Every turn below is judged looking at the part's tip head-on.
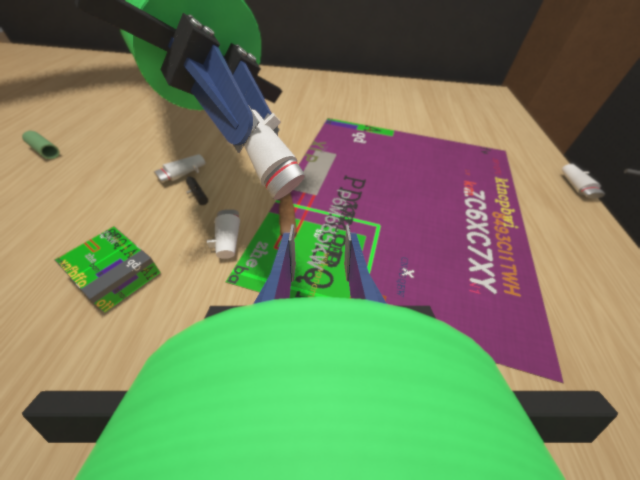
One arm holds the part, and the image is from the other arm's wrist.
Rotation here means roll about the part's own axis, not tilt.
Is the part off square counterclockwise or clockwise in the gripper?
Clockwise
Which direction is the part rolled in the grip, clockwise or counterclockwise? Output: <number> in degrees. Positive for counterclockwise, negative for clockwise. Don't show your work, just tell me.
-17
